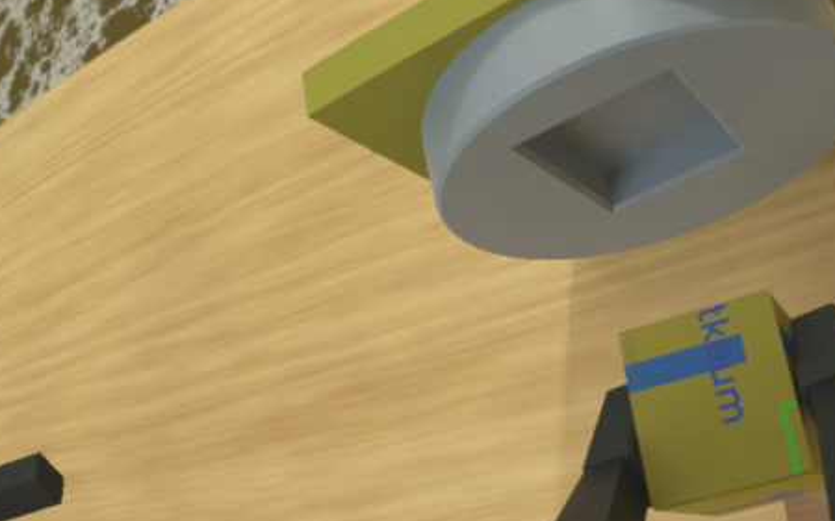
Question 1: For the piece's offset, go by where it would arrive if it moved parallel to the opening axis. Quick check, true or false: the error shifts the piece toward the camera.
True
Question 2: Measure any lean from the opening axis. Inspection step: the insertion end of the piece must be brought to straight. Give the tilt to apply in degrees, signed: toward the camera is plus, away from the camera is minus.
2°
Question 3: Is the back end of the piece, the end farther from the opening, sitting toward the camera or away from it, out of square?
Toward the camera
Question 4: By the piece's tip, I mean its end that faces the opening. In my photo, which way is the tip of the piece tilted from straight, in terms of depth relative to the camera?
Away from the camera
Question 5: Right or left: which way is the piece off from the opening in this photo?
It's off to the right.
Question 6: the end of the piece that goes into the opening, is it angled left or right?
right
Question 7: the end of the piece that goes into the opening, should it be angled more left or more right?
left
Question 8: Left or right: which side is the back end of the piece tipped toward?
Left
